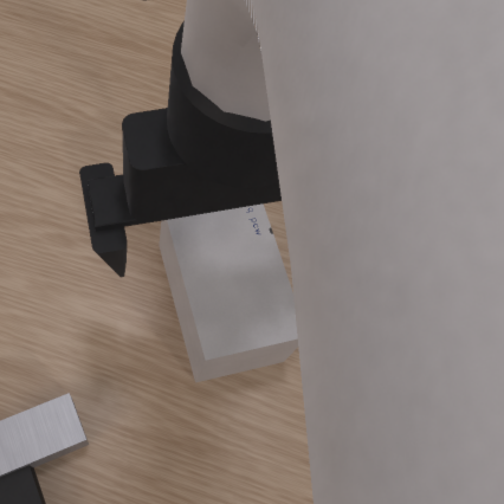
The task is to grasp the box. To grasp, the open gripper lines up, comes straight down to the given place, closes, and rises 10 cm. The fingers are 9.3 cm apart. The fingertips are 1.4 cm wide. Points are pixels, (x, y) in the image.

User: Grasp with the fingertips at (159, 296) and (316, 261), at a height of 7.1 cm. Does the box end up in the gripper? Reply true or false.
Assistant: false
